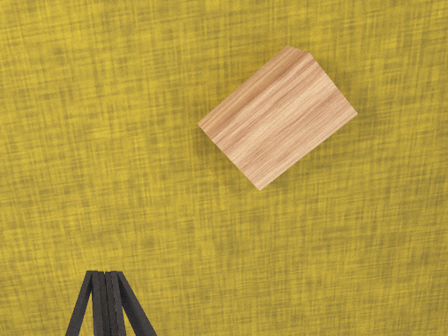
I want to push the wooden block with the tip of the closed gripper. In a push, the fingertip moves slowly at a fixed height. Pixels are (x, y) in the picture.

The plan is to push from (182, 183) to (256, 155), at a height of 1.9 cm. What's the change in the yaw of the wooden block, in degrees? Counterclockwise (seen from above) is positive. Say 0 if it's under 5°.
15
